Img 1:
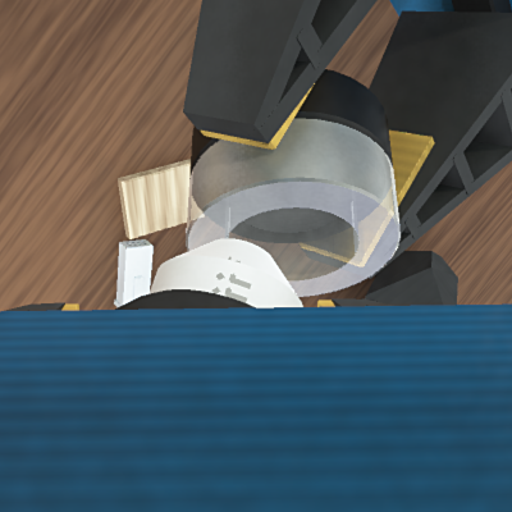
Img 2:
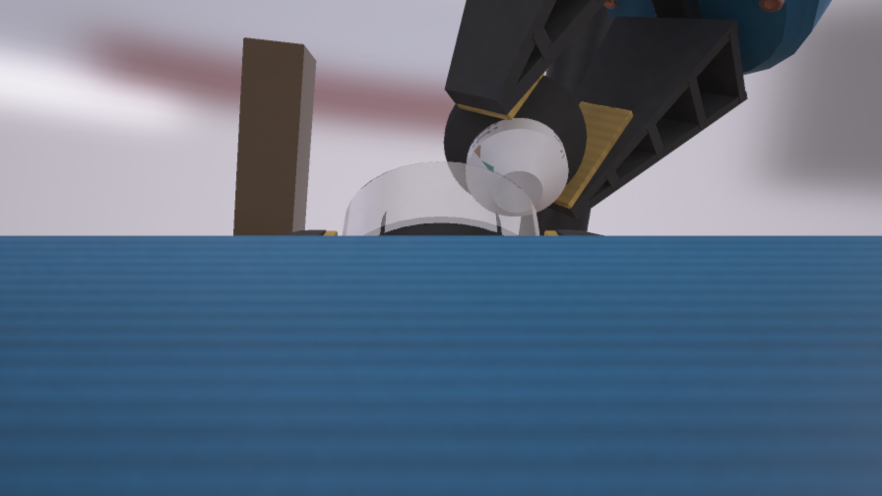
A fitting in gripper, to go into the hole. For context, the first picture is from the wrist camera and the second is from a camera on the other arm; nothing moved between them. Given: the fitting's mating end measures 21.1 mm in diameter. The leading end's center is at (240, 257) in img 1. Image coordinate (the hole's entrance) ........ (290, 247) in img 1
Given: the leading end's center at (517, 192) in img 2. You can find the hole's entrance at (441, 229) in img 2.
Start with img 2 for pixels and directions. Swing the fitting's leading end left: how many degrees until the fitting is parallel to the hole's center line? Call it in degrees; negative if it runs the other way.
-3
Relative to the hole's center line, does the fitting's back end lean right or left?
Right
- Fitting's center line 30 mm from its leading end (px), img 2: (512, 124)
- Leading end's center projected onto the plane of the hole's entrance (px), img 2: (522, 232)
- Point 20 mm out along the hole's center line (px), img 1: (293, 358)
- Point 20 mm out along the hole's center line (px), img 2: (441, 154)
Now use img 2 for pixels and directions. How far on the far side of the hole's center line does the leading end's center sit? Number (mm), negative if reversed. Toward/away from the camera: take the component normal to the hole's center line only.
2.5
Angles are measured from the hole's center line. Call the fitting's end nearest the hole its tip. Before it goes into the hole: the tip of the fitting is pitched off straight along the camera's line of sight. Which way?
Toward the lens
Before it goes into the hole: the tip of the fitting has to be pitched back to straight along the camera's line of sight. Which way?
Away from the lens
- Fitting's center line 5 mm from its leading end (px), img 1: (231, 288)
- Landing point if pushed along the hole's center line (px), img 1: (241, 200)
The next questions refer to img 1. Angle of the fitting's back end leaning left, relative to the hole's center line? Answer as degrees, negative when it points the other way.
14
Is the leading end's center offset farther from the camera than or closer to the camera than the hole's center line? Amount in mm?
Closer, 13.2 mm
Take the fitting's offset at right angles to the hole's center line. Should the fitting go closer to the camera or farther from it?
Farther
